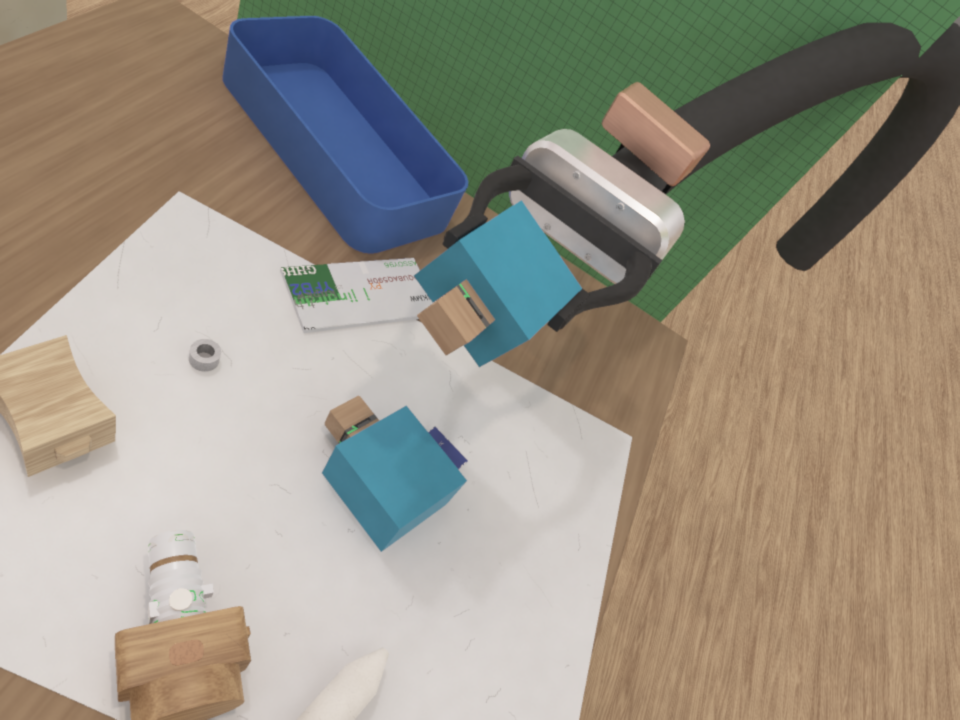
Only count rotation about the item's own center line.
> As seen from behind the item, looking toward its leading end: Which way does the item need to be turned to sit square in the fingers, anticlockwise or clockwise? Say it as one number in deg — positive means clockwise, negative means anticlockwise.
+22.2
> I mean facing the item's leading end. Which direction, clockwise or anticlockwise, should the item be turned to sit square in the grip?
Anticlockwise
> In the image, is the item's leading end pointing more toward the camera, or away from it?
Toward
